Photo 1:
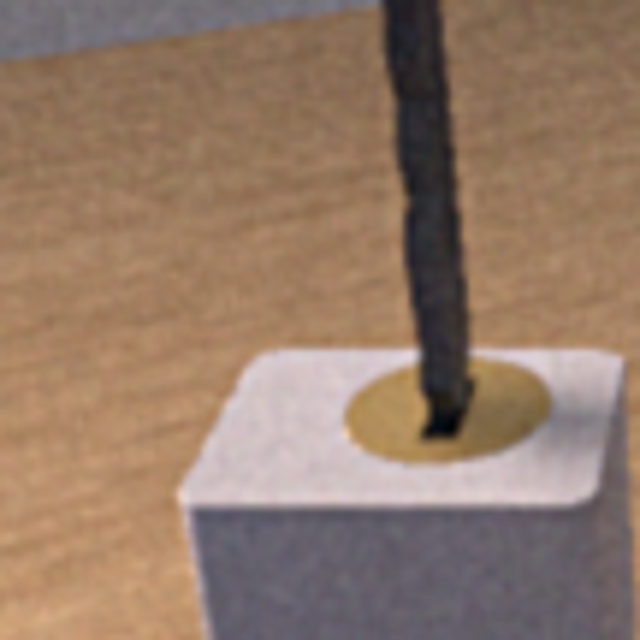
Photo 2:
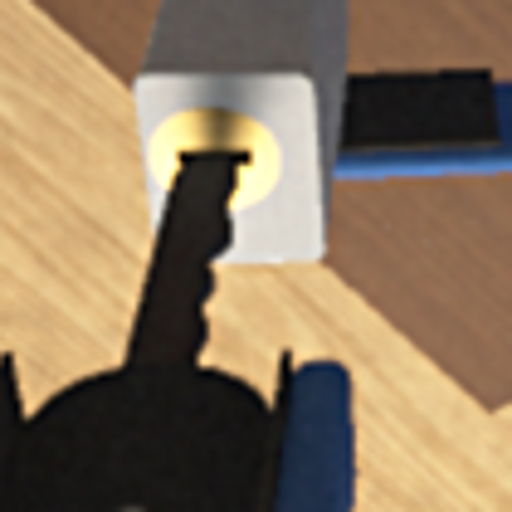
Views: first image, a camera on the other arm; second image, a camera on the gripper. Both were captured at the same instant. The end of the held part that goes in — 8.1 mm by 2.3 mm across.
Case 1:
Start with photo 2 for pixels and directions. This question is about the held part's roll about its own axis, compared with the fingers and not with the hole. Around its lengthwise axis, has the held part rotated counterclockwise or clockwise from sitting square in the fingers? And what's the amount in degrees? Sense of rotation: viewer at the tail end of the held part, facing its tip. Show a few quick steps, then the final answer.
Across its tip, its midline runs from x=203, y=161 to x=225, y=161
Square in the fingers, that would run from x=203, y=161 to x=225, y=161
So it's rolled about 0°
Answer: 0 degrees
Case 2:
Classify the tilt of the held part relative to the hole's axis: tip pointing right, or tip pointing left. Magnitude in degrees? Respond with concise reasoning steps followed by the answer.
Tip at x=214, y=161
30 mm back along its center line: x=170, y=354
If it were straight, that would be at x=170, y=354
The difference has a component of 0.0 px left
At about 10.68 px/mm, that's 0.0 / 10.68 = 0.0 mm
Its tail end leans asin(0.0 / 30) = 0° that way
Answer: 0 degrees
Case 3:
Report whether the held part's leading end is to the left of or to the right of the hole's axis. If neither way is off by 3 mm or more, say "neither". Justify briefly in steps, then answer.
Tip at x=214, y=161, hole at x=215, y=158
Gap along the axis ≈ 0.6 mm
Pushed straight in, it lands at x=215, y=158
Its miss has a component of 0.0 px left
Scale that way ≈ 9.1 px/mm
Offset = 0.0 / 9.1 = 0.0 mm
Answer: neither
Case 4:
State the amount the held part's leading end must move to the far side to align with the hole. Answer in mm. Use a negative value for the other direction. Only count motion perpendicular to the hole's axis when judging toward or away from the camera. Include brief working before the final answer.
Photo 2: tip at x=214, y=161, hole at x=215, y=158
Photo 1: tip at x=448, y=401, hole at x=449, y=408
Let g be the gap along the axis, d the offset away from photo 2's camera, and s the offset to the right in photo 2
s ≈ 0.0 mm
In photo 2 it looks 0.3 mm out along the axis: 0.62 g + 0.79 d = 0.3
In photo 1 it looks 0.0 mm across the axis (right is positive): -0.88 d - 0.47 s = 0.0
Solving: g = 0.5 mm, d = 0.0 mm
Answer: 0.0
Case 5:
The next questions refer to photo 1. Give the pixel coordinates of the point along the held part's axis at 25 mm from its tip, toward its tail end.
x=415, y=64
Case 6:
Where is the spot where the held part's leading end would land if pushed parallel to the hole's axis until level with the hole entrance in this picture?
x=449, y=408
